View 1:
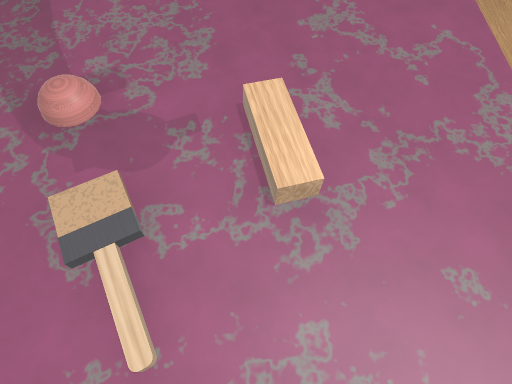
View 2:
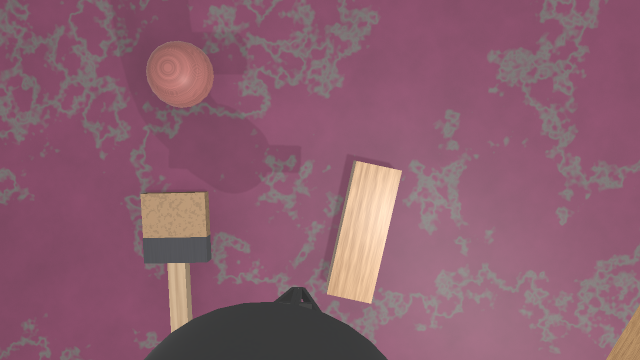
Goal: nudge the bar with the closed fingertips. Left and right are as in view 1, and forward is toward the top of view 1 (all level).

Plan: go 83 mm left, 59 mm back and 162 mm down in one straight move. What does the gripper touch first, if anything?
Nothing
